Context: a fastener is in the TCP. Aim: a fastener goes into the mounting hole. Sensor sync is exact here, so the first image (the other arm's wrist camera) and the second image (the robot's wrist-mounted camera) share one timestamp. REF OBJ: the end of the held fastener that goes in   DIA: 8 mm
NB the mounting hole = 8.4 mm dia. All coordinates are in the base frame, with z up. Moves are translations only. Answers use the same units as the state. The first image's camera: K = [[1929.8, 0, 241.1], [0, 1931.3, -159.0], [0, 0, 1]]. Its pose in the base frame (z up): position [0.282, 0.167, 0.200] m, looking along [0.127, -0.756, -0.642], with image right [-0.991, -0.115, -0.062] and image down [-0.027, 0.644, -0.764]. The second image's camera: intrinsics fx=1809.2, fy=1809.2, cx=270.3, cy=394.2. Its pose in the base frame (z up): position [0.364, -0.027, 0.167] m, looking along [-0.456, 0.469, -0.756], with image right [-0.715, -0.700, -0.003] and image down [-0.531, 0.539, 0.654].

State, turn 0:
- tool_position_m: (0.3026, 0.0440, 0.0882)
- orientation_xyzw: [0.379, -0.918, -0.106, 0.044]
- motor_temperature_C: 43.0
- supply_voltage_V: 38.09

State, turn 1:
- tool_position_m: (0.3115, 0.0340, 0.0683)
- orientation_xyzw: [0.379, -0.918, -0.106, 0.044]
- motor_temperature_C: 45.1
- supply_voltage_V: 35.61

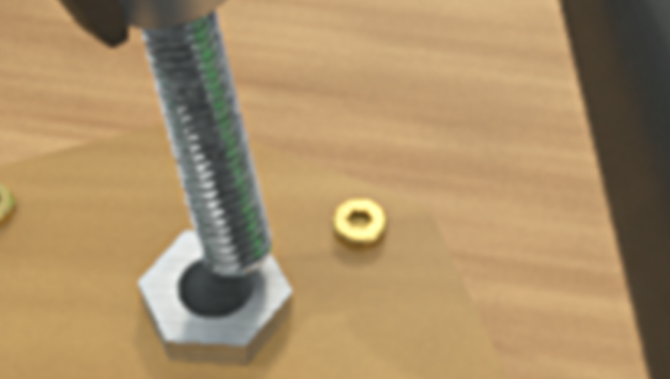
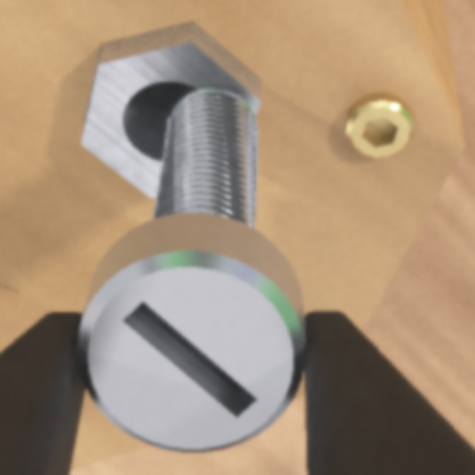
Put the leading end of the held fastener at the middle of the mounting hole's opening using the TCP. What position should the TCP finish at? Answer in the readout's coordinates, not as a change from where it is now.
(0.3138, 0.0372, 0.0662)
